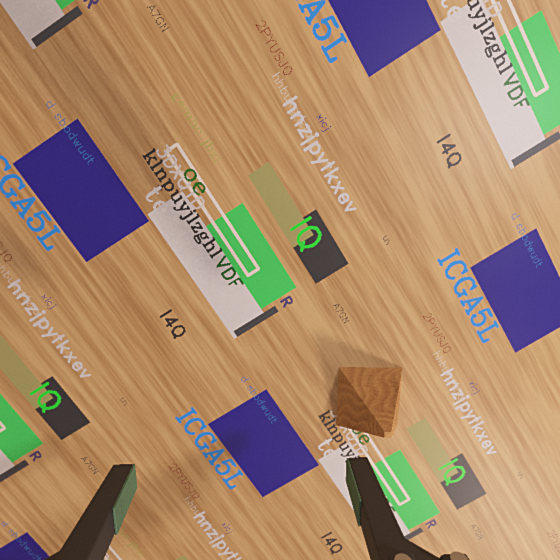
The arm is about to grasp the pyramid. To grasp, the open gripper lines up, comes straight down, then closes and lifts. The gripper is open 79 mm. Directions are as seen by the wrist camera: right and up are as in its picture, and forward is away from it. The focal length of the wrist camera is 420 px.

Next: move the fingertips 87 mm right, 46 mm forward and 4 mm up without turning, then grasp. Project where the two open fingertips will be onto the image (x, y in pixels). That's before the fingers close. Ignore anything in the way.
(347, 423) and (507, 419)

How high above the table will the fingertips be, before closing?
22 mm

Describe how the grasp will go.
It's held firmly, and lifts cleanly.

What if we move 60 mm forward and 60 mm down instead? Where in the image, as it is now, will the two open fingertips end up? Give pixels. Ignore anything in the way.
(175, 537) and (327, 532)

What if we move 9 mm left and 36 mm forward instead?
(143, 438) and (313, 434)

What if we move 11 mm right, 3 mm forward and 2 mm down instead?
(167, 477) and (372, 471)

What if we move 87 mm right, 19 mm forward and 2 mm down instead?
(359, 460) and (543, 455)

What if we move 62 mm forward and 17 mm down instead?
(177, 452) and (327, 448)

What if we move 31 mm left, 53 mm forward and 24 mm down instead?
(110, 474) and (268, 469)

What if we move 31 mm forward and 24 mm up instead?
(159, 390) and (335, 385)
